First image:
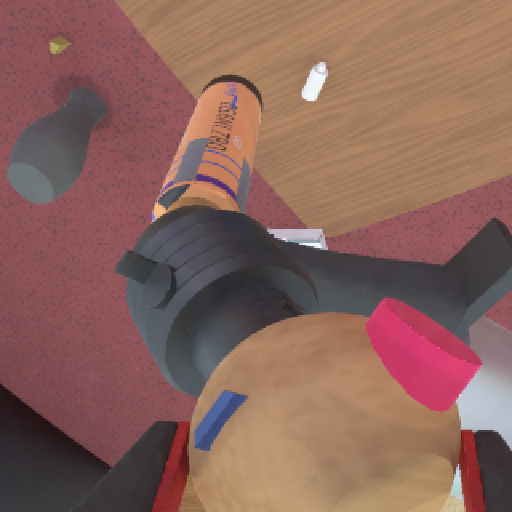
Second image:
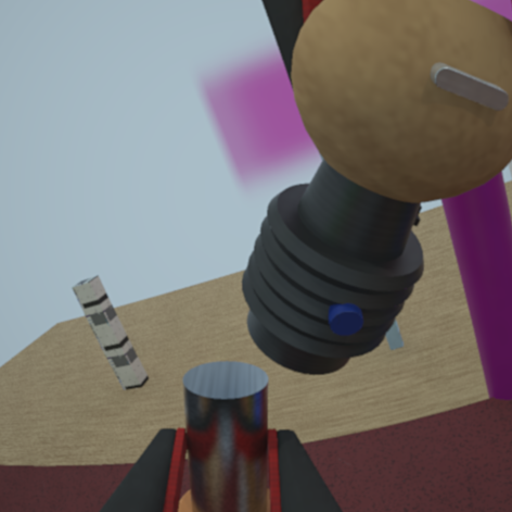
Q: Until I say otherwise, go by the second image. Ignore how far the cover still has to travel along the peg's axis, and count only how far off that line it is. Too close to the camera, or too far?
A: Too far.

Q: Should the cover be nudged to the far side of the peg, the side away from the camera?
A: No

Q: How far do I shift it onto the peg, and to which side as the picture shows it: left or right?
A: 15.8 mm to the left

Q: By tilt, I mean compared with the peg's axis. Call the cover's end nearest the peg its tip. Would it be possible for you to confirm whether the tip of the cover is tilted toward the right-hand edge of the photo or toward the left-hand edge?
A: It is tilted toward the left-hand edge.

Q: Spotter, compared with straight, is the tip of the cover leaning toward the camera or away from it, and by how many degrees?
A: Away from the camera, 23°

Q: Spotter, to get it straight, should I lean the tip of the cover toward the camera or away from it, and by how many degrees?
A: Toward the camera, 23°
